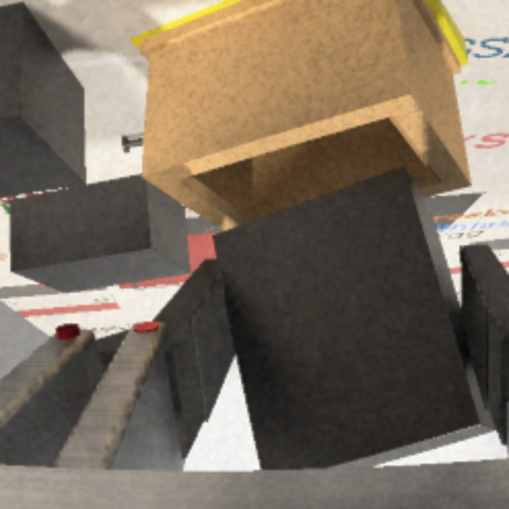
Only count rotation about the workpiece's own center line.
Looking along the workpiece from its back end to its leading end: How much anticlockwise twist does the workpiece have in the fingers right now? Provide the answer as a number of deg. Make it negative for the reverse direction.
14
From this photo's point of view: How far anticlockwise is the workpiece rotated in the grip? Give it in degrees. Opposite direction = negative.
14
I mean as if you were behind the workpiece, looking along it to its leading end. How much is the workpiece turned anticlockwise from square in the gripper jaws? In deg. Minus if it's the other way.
14
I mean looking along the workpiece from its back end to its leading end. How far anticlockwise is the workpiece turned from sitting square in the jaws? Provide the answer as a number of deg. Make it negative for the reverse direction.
14
